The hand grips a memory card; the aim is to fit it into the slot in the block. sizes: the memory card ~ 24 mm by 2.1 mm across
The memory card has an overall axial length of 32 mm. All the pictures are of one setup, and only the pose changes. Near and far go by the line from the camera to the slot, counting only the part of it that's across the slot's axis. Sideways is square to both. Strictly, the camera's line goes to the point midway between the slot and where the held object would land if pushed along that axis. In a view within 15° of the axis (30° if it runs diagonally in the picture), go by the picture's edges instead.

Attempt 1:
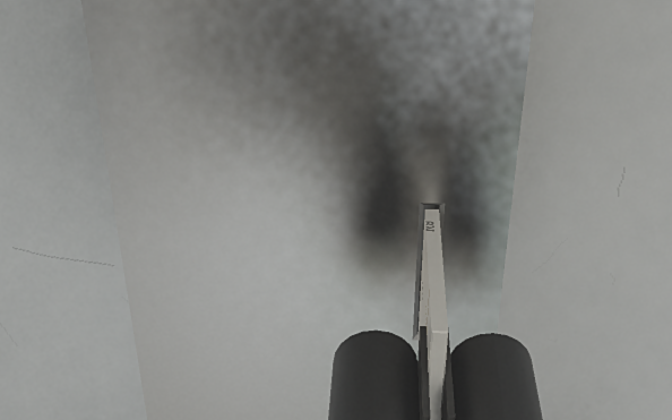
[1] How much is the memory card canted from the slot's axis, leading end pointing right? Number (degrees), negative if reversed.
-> 0.0

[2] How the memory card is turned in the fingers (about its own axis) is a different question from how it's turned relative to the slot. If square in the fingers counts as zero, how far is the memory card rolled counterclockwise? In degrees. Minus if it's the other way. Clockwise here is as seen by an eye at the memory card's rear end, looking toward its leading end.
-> 0.0

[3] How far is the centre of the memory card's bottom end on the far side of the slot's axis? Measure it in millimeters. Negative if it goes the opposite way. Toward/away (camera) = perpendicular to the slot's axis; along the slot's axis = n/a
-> 0.0

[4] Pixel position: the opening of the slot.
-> (427, 275)

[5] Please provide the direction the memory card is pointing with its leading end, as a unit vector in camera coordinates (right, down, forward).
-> [0.04, -0.59, 0.81]

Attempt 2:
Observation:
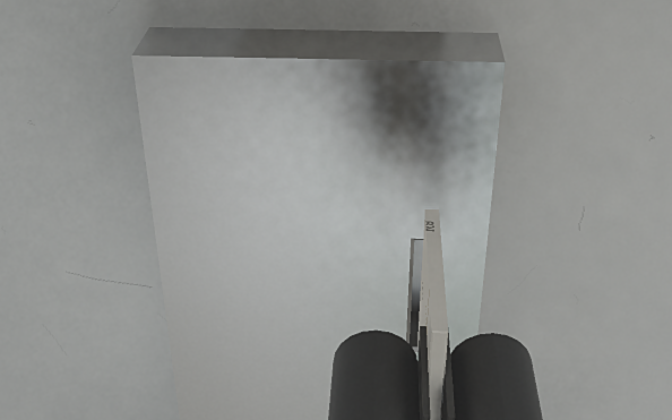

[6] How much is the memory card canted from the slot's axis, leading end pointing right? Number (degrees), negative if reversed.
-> -0.1

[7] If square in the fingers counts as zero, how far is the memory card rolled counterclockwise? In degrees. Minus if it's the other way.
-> 0.0

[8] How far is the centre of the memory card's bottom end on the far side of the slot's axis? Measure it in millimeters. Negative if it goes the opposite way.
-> -19.3

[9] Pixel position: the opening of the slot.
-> (418, 297)

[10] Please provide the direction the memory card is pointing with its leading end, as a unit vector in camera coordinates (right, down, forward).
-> [0.04, -0.59, 0.81]

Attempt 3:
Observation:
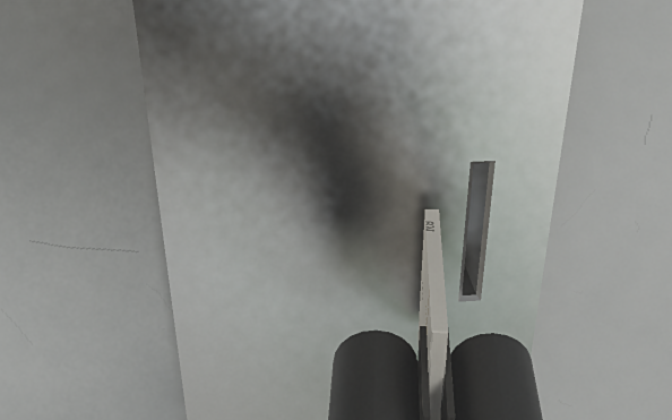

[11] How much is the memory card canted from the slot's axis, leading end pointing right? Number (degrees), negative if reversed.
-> 7.5

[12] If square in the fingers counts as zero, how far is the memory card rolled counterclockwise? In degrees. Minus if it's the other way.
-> 0.0

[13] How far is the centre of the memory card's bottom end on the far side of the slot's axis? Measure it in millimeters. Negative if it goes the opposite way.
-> 2.2

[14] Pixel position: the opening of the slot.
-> (475, 234)

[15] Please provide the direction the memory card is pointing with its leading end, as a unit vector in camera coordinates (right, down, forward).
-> [0.04, -0.59, 0.81]

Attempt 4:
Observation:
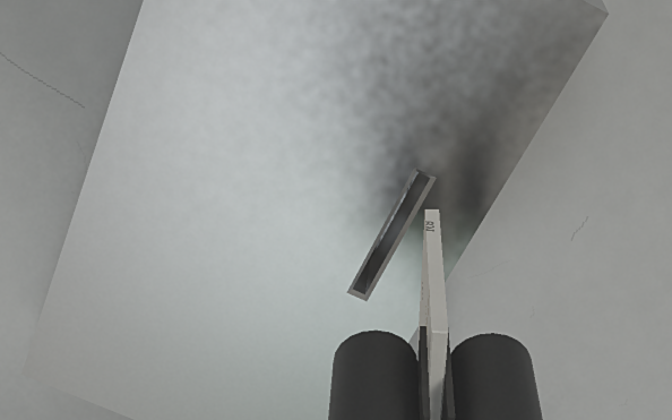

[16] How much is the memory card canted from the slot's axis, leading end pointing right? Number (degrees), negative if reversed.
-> -2.9

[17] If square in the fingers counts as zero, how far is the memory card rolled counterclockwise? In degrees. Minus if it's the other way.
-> 0.0

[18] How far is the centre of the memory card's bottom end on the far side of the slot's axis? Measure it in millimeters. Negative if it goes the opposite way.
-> 2.5

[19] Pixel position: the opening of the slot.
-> (389, 237)

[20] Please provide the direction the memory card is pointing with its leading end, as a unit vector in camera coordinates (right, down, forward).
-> [0.04, -0.59, 0.81]
